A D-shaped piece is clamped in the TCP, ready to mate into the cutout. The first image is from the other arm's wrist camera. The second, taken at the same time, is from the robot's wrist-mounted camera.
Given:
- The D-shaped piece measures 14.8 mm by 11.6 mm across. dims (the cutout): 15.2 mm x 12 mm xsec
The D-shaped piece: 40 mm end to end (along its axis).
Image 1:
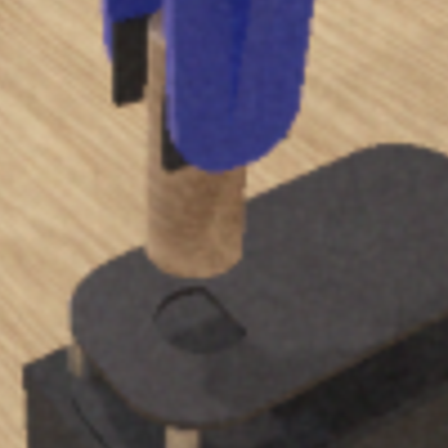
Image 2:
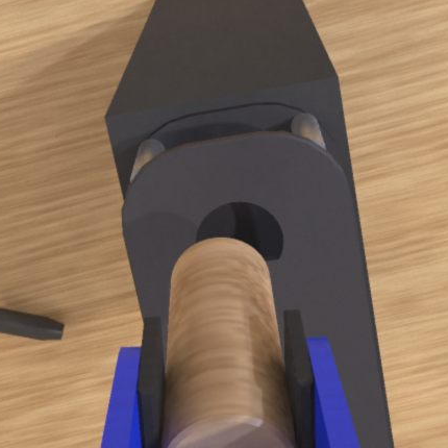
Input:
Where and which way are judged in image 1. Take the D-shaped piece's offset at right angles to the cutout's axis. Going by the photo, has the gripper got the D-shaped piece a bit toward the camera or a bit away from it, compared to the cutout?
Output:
A bit toward the camera, 4 mm.

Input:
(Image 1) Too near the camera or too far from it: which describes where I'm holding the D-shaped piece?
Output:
Too near the camera.
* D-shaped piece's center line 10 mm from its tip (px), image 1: (195, 195)
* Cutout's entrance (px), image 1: (202, 319)

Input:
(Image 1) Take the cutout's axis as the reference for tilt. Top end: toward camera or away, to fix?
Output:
toward

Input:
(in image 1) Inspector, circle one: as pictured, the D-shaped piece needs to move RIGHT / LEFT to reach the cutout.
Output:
Right

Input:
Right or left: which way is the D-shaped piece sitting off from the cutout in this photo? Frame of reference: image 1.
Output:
left
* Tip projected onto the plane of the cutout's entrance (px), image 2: (221, 224)
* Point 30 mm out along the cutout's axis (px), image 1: (207, 173)
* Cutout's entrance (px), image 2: (239, 242)

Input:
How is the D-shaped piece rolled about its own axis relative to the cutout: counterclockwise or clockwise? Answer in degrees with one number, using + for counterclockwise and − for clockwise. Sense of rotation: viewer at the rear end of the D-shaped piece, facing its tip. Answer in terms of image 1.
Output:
6

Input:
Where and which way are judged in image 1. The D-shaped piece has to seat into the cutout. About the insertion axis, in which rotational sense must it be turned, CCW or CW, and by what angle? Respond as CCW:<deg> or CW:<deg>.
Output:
CW:6
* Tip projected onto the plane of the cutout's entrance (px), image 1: (191, 338)
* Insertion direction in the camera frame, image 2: [0.01, -0.27, 0.96]
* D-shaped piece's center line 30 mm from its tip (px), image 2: (227, 413)
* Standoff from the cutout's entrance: 19 mm
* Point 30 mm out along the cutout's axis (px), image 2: (242, 341)
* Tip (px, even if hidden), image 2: (220, 280)
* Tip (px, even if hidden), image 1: (194, 247)

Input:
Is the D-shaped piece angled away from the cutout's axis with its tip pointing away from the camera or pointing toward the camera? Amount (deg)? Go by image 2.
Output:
Toward, 1°
